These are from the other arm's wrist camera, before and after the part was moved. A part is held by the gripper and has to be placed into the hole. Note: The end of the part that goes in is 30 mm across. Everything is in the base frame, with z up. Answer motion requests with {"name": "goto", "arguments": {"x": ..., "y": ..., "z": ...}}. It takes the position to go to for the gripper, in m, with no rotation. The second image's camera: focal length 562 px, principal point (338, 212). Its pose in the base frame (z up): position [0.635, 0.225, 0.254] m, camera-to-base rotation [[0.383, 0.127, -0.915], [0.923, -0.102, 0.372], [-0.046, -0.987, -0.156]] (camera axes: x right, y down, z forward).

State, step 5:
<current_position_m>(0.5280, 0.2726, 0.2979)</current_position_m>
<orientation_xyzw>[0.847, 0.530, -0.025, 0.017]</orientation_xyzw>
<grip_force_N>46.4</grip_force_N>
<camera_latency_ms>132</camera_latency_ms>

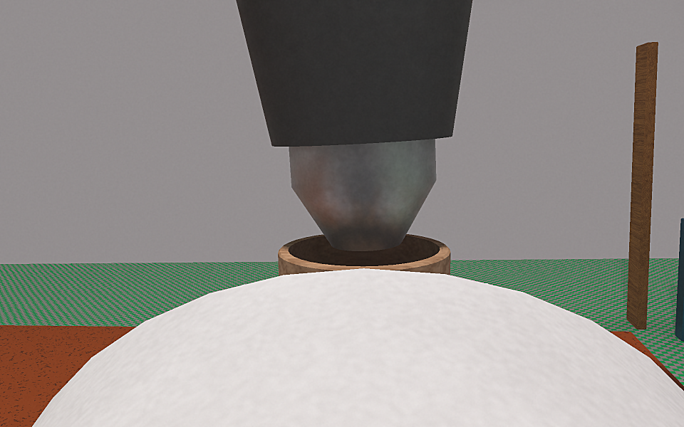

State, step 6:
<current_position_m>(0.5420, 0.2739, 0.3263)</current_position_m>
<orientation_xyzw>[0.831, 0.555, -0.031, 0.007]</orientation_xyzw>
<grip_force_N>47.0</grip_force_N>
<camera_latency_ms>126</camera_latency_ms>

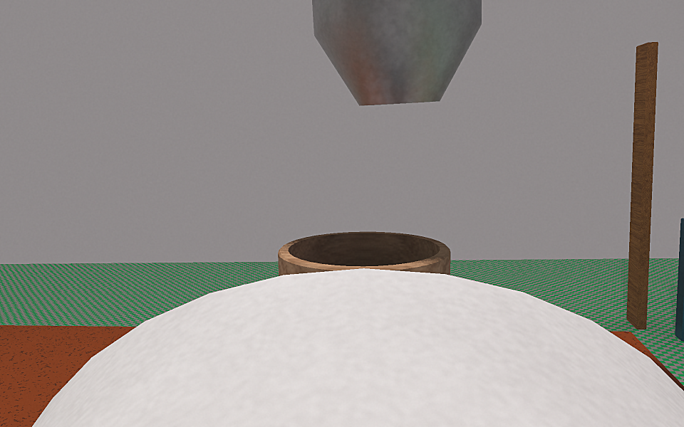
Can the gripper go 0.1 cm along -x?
{"name": "goto", "arguments": {"x": 0.5410, "y": 0.2739, "z": 0.3263}}
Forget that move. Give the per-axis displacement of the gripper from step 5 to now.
(0.0140, 0.0013, 0.0284)
